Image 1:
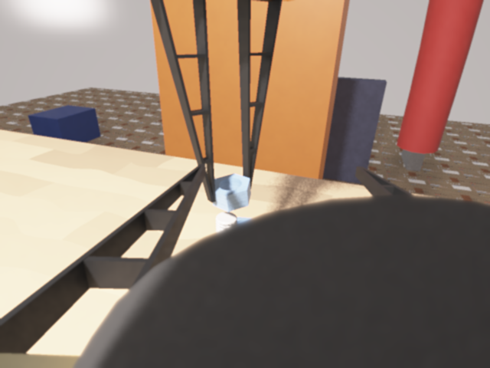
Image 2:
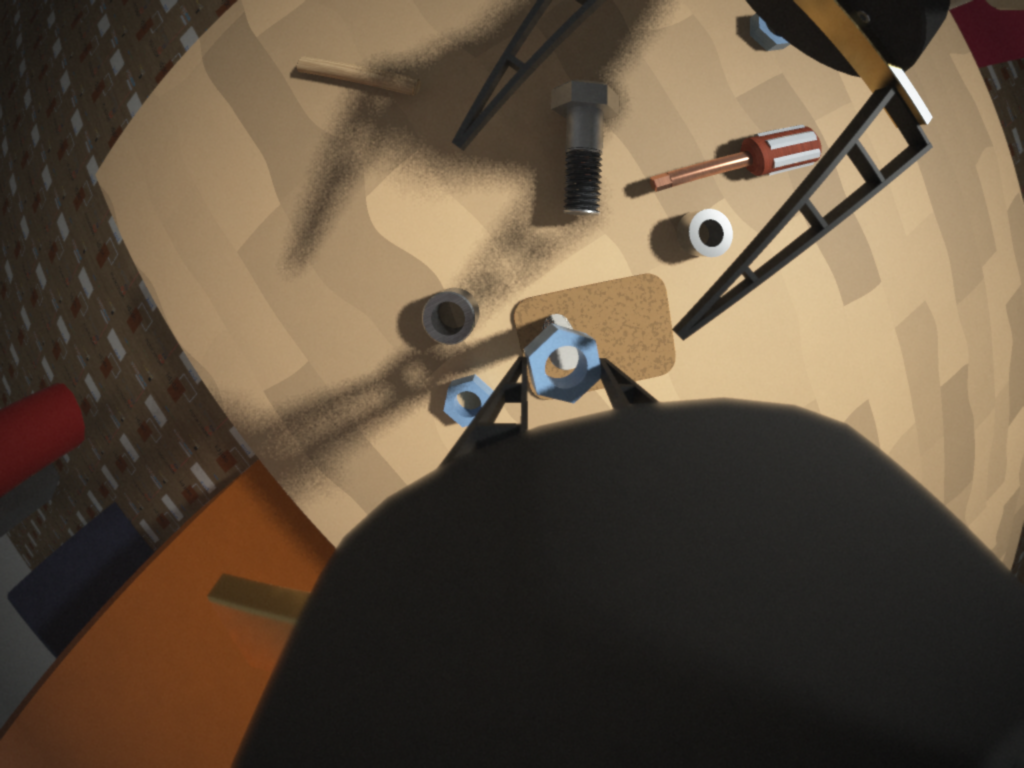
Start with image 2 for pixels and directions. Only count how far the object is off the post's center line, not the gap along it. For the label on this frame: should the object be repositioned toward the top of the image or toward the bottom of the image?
Bottom

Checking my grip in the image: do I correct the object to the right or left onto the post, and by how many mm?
Right, 4.5 mm

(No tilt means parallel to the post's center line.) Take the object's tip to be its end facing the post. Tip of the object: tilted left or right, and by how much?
Left by 8°

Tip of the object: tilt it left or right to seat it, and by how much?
Right by 8°

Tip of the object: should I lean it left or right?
Right.
